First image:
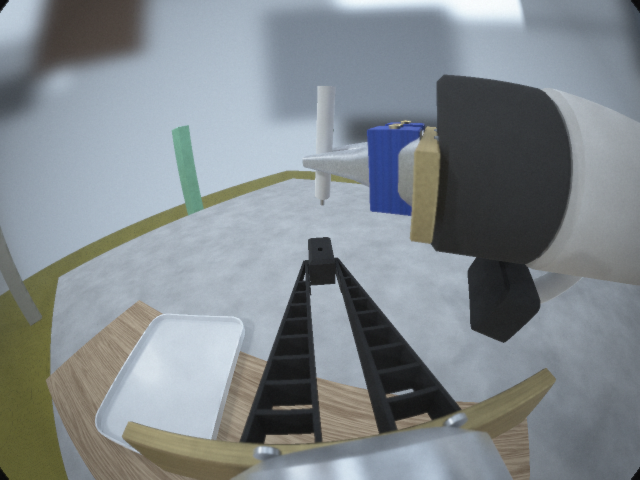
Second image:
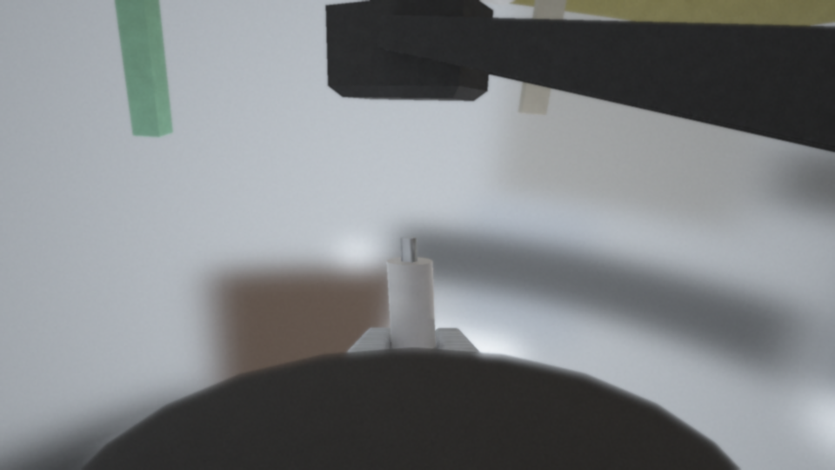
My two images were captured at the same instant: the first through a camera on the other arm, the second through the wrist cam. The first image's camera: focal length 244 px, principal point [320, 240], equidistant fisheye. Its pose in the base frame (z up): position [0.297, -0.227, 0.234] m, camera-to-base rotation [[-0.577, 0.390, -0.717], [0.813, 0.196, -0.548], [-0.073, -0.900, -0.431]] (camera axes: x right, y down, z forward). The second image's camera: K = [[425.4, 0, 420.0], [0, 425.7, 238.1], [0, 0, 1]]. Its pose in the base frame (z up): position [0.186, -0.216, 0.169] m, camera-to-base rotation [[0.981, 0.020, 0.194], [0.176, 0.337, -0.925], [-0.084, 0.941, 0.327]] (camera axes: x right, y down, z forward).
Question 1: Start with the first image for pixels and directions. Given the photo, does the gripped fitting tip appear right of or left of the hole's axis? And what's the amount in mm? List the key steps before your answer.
Tip at [322, 203], hole at [320, 249]
Gap along the axis ≈ 27.1 mm
Pushed straight in, it lands at [324, 249]
Its miss has a component of 3.9 px right
Scale that way ≈ 1.79 px/mm
Offset = 3.9 / 1.79 = 2.2 mm
So: Right, 2.2 mm
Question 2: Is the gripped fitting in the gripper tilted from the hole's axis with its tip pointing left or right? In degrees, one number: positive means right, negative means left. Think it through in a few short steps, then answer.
Tip at [322, 203]
50 mm back along its center line: [325, 103]
If it were straight, that would be at [316, 103]
The difference has a component of 8.7 px right
At about 2.27 px/mm, that's 8.7 / 2.27 = 3.8 mm
Its rear end leans asin(3.8 / 50) = 4° that way, so its tip points left
So: -4
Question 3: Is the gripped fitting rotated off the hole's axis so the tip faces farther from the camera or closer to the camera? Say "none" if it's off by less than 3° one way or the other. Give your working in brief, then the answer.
If it were straight, the gripped fitting would be seen about 69° from end-on
It's seen about 62° from end-on
Its rear end leans 69 - 62 = 7° closer to the camera, so its tip points farther from the camera
So: Farther
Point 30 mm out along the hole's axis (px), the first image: [317, 198]
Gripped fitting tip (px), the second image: [408, 237]
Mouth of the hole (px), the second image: [416, 99]
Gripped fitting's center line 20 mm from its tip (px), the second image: [412, 330]
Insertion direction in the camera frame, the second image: [0.03, -0.96, -0.28]
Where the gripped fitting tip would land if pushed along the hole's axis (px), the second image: [411, 98]
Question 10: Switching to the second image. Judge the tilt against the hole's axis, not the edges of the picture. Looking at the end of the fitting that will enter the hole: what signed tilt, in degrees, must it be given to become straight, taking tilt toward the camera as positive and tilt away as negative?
7°
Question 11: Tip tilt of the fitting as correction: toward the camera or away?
As correction, the tip should be tilted 7° toward the camera.
